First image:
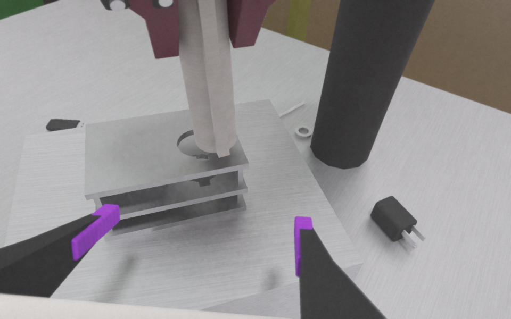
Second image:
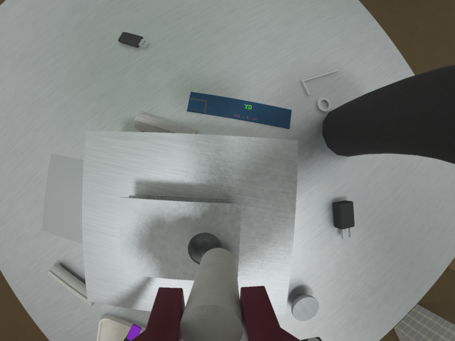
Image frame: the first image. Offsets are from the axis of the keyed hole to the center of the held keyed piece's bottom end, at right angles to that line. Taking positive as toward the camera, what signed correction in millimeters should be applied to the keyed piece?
-6.3 mm
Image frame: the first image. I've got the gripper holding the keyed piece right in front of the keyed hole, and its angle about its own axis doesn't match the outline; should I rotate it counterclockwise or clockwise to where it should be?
Rotate it 3° clockwise.
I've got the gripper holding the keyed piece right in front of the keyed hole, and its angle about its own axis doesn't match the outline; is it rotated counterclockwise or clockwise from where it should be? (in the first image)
It's rotated 3° counterclockwise from where it should be.
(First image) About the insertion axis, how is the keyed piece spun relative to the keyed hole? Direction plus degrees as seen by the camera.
CCW 3°
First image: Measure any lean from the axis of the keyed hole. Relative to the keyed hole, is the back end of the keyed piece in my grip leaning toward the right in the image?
No
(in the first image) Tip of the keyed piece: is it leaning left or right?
Right.
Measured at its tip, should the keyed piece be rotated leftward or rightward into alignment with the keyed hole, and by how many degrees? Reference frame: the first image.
Leftward, 4°
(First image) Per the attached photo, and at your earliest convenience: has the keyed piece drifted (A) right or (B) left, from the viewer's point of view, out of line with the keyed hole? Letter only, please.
A
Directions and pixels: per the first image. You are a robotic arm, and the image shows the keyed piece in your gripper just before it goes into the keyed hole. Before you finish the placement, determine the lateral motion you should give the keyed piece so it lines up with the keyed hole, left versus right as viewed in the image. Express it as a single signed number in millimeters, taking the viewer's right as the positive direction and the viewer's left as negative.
-10.4 mm
